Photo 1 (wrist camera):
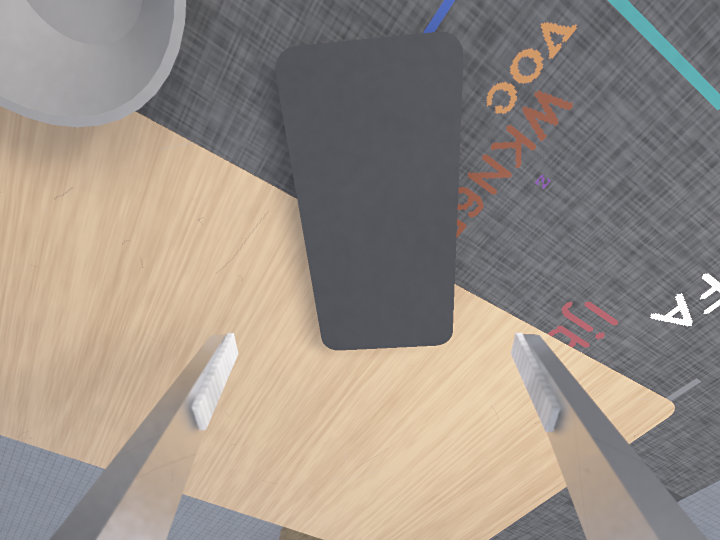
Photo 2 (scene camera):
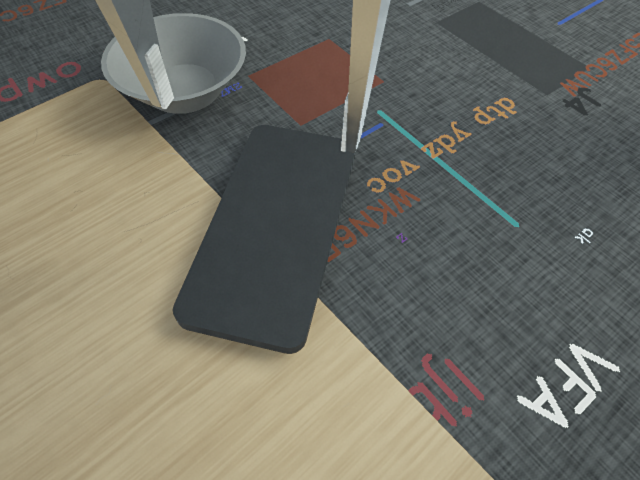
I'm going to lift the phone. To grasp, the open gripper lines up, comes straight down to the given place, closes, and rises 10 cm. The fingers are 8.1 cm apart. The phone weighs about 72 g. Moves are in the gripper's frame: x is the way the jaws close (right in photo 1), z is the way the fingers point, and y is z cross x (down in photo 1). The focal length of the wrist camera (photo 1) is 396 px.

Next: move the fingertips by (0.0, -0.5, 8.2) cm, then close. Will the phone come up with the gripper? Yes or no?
Yes

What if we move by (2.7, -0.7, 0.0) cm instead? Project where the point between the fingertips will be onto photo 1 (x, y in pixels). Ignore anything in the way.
(469, 324)

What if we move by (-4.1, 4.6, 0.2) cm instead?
(260, 437)

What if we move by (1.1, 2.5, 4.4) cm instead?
(398, 318)

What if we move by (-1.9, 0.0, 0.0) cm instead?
(308, 342)

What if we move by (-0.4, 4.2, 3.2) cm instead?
(362, 370)

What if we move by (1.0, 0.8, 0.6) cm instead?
(403, 350)

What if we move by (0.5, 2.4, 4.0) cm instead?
(385, 322)

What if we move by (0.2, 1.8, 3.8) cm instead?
(378, 315)
